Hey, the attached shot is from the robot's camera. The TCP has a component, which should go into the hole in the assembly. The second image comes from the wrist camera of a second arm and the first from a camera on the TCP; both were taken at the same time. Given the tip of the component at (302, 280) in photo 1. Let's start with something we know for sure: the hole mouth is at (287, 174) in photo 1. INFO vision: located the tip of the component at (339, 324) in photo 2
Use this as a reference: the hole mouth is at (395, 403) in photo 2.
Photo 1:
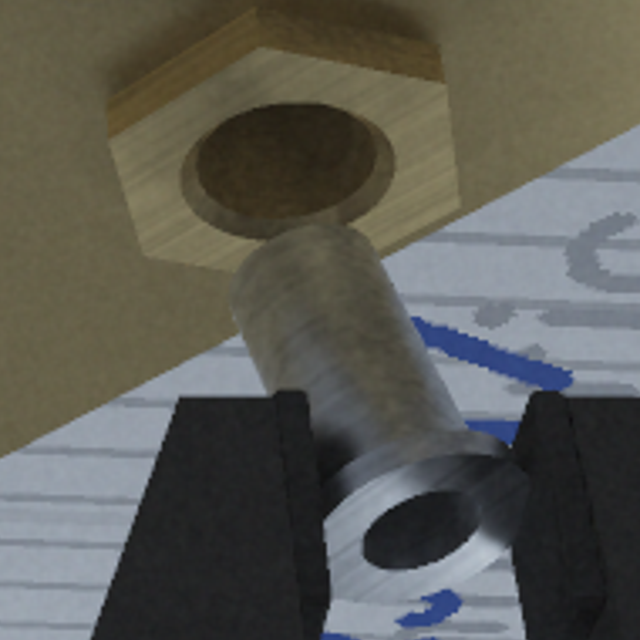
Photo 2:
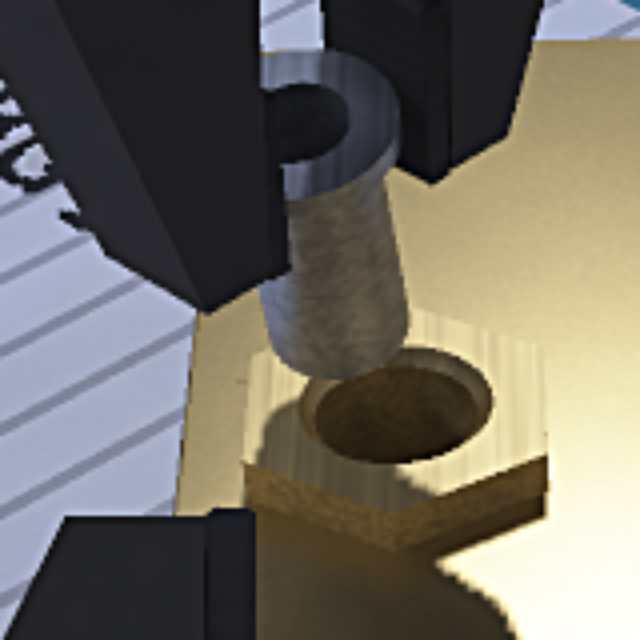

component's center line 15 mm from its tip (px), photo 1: (377, 437)
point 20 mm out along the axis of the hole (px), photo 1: (315, 406)
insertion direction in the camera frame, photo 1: [0.01, -0.78, 0.63]
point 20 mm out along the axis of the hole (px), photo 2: (382, 191)
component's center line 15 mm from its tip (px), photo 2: (312, 196)
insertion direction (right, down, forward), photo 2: [0.08, 0.81, 0.57]
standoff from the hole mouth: 5.9 mm
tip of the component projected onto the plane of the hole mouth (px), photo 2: (343, 385)
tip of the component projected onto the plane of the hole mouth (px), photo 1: (294, 216)
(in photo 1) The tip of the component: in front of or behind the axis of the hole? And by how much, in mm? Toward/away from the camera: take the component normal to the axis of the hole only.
4.9 mm behind
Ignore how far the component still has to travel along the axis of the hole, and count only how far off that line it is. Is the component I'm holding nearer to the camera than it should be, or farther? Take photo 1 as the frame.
It's farther than it should be.
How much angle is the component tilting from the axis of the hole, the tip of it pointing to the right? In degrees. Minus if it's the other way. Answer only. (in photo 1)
-14
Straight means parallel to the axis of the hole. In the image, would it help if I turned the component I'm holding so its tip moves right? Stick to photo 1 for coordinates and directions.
Yes
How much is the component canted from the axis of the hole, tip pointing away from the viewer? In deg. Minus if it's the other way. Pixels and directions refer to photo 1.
4
